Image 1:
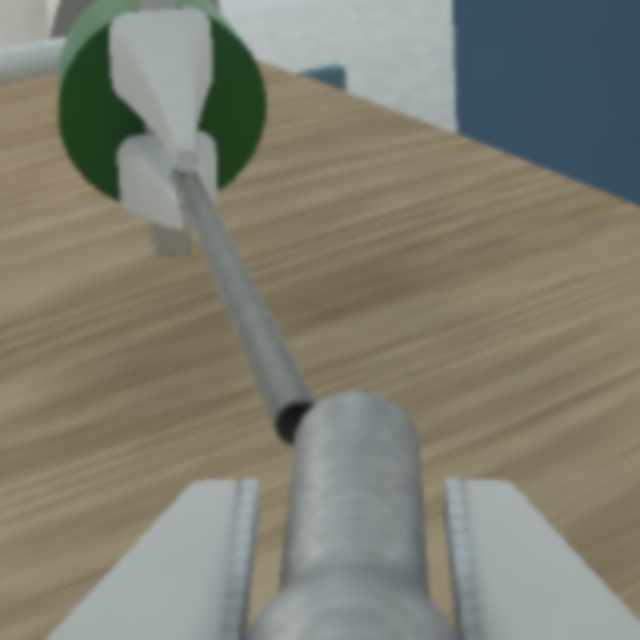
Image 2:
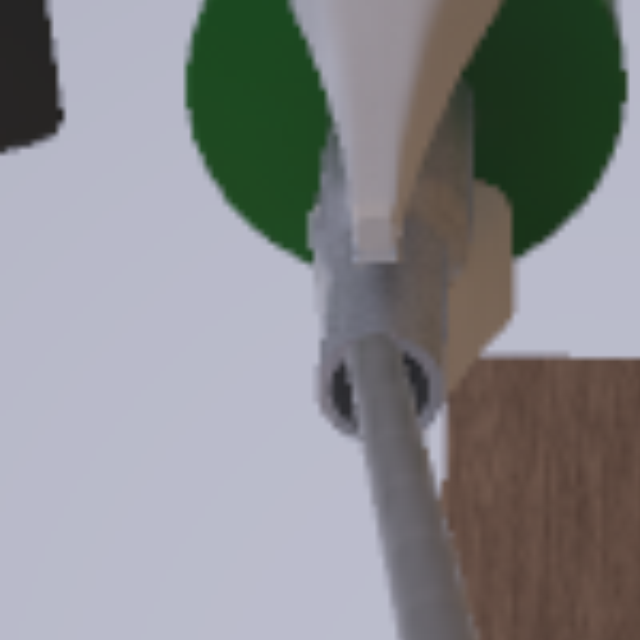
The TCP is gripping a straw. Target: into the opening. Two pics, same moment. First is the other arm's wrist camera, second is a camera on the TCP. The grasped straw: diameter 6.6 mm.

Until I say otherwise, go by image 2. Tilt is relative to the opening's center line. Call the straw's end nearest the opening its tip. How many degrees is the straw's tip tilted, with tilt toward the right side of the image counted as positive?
-5°
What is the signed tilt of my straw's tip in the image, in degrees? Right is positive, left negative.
-5°
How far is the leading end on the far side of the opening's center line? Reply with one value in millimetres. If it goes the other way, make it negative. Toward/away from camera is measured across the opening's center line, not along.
-7.5
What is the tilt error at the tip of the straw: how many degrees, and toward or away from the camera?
15° away from the camera
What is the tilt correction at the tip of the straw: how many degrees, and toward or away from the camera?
15° toward the camera
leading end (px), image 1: [298, 423]
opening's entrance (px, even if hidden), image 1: [357, 447]
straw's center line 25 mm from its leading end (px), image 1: [267, 356]
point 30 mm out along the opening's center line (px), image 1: [360, 337]
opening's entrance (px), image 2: [380, 390]
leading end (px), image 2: [374, 360]
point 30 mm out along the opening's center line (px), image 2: [369, 532]
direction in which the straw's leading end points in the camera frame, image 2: [-0.14, -0.44, 0.89]
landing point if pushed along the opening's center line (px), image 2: [376, 335]
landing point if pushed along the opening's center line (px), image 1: [296, 446]
